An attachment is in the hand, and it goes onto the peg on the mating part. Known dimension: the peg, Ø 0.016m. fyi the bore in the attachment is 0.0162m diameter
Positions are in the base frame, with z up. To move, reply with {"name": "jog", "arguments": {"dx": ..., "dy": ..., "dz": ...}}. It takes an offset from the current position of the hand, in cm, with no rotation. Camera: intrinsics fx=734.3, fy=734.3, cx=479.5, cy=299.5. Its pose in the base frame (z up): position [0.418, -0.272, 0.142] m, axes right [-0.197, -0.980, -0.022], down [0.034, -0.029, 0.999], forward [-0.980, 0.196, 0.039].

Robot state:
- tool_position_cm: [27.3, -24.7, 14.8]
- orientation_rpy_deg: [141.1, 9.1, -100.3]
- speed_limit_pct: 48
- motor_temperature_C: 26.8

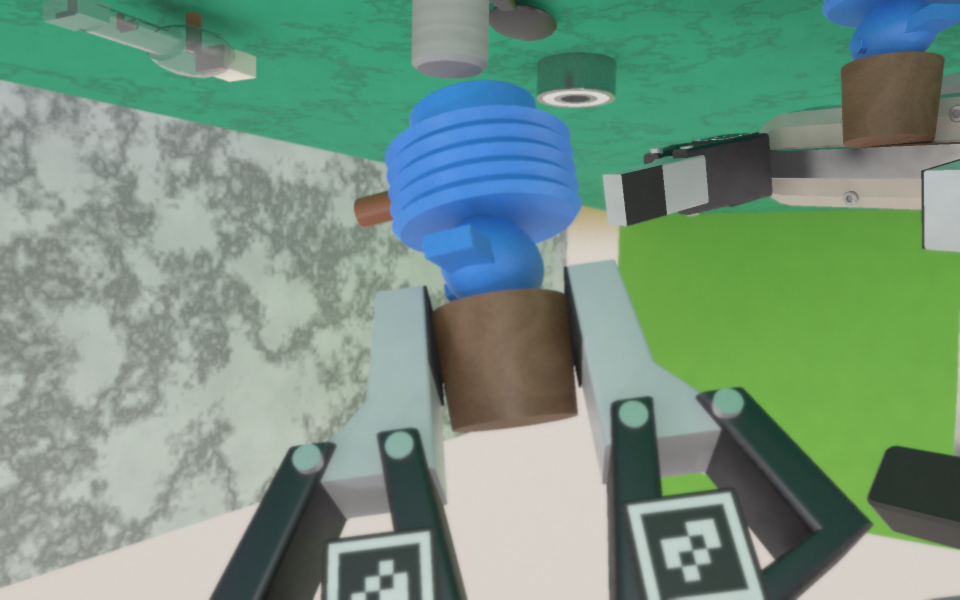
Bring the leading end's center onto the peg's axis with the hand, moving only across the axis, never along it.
{"name": "jog", "arguments": {"dx": 0.3, "dy": 0.5, "dz": 0.0}}
